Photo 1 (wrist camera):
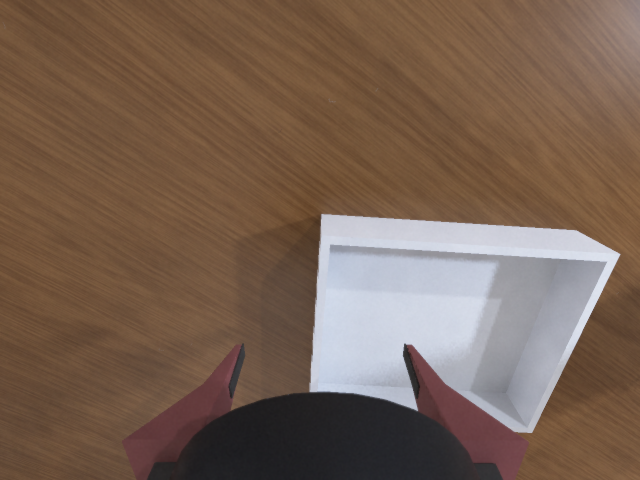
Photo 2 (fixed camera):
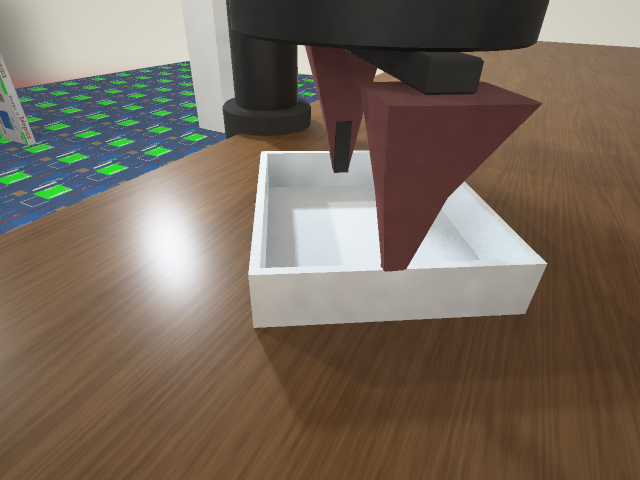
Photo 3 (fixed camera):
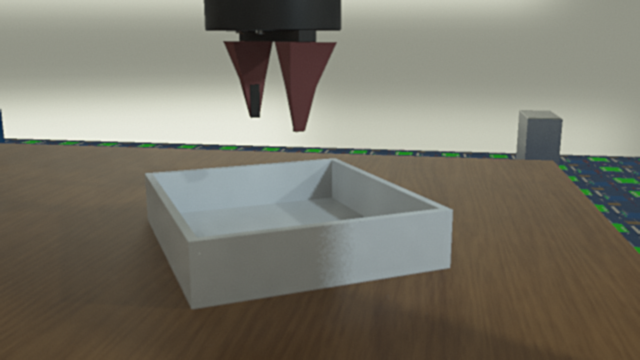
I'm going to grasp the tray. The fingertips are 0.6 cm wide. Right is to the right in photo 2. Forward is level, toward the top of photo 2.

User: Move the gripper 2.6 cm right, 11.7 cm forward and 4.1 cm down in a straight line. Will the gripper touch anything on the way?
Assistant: Yes
